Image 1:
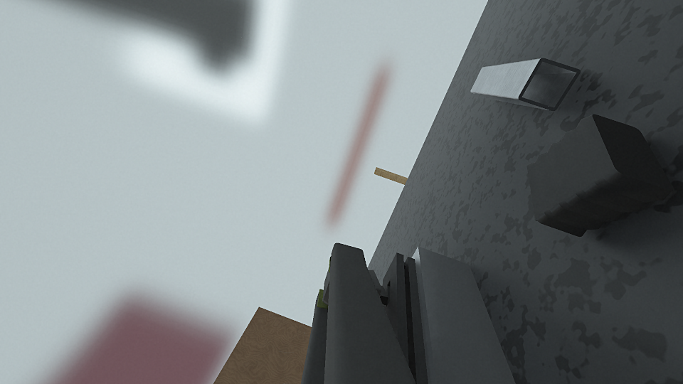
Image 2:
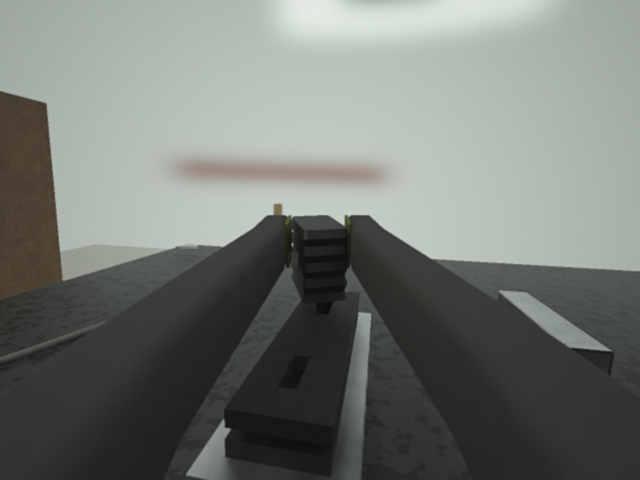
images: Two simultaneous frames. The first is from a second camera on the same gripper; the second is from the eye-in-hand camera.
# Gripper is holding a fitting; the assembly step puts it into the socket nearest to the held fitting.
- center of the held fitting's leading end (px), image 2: (316, 303)

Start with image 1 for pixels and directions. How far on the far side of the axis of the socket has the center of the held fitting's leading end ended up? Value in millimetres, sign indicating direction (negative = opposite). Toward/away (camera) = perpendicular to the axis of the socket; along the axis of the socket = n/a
2.8
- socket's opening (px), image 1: (388, 292)

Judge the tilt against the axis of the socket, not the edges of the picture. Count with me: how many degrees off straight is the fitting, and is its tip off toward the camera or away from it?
4.0 degrees, away from the camera.

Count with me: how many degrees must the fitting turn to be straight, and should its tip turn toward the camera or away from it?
4.0 degrees, toward the camera.
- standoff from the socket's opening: 0.9 mm
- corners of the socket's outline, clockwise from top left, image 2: (322, 299), (333, 300), (327, 314), (315, 312)
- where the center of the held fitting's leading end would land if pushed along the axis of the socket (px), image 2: (316, 305)

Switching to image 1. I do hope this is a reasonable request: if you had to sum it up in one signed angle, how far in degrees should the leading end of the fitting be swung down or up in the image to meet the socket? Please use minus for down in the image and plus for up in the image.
-3.9°

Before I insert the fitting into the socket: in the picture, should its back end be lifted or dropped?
Lifted
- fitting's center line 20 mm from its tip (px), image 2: (317, 256)

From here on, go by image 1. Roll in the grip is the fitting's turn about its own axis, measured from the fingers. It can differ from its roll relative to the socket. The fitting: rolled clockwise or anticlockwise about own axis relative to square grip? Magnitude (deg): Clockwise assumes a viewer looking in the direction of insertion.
13.6 degrees anticlockwise

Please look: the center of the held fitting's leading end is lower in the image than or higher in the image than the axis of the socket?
lower
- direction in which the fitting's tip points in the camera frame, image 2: [-0.01, 0.97, 0.24]
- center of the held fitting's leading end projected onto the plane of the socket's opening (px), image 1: (386, 295)

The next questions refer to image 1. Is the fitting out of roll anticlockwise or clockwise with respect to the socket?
anticlockwise

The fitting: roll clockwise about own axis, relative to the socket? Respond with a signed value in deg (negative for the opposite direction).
-24.5
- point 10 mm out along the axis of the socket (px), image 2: (325, 282)
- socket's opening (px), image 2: (324, 306)
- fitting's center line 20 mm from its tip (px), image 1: (351, 285)
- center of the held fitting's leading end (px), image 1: (384, 295)
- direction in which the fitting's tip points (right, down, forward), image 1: [0.96, 0.29, 0.04]
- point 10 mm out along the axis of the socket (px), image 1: (371, 286)

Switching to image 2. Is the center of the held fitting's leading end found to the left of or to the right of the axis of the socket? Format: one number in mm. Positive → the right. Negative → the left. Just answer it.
-3.3
